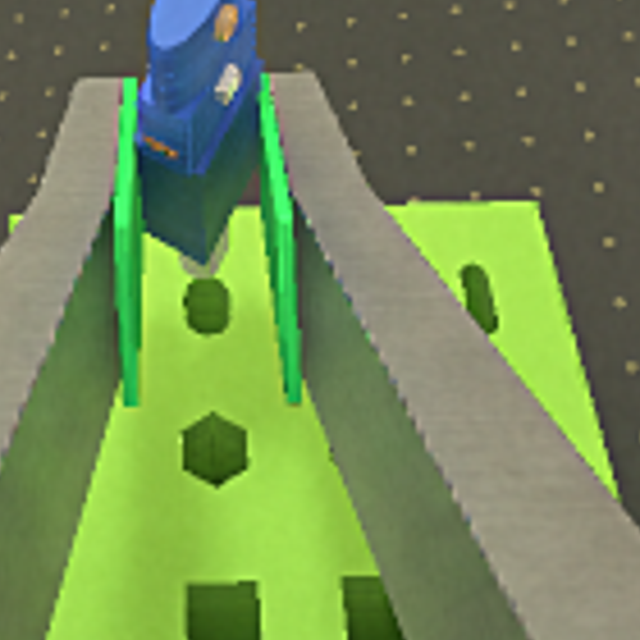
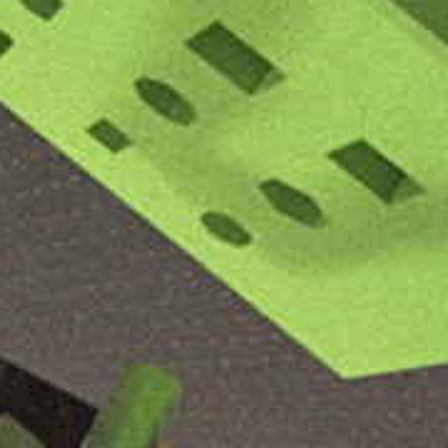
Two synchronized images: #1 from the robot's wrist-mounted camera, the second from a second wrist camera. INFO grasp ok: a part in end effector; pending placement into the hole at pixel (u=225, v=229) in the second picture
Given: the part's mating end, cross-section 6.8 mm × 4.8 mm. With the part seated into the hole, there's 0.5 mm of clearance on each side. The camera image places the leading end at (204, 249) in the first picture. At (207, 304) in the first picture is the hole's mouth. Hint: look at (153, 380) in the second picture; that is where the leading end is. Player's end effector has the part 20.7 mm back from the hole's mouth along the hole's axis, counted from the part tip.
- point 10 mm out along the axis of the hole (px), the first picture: (204, 250)
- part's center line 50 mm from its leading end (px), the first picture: (195, 15)
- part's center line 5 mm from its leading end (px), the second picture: (132, 419)
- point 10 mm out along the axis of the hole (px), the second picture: (179, 303)
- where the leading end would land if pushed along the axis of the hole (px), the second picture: (254, 218)
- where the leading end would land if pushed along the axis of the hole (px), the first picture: (210, 367)
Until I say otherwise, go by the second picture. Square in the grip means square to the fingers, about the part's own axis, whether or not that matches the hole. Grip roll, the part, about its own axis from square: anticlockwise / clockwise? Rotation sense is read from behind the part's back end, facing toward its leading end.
clockwise
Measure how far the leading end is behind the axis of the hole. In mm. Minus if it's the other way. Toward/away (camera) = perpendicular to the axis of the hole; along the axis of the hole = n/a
-7.6
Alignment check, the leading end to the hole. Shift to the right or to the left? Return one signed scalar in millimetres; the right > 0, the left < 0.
-1.9
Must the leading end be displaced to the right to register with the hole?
no
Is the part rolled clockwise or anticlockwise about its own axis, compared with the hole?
clockwise
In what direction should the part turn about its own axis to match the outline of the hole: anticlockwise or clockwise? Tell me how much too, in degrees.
anticlockwise, 30°
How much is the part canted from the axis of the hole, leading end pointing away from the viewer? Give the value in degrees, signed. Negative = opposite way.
14
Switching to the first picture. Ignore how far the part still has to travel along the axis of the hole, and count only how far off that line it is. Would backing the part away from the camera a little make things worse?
No
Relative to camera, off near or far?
Near
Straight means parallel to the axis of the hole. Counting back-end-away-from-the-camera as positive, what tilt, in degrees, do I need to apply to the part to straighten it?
15 degrees
